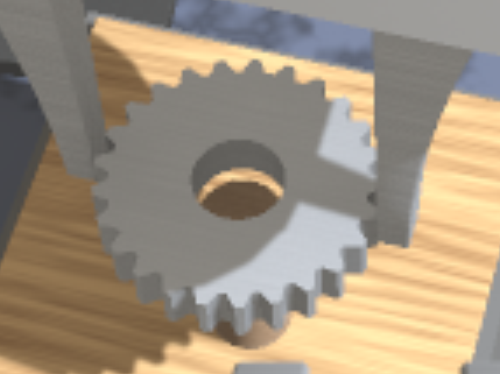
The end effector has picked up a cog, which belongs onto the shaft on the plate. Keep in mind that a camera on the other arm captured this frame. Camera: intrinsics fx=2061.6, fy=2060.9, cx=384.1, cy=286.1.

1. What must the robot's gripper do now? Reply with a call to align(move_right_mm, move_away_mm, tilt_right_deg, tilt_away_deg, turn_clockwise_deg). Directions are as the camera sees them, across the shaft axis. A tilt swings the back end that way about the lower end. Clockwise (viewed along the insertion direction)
align(-0.2, 0.2, 0, 0, 0)
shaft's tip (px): (241, 216)
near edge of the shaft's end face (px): (245, 254)
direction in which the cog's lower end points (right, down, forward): [-0.01, 0.48, 0.87]
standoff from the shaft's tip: 2.8 mm
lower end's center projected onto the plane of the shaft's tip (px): (242, 218)
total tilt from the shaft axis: 0 degrees
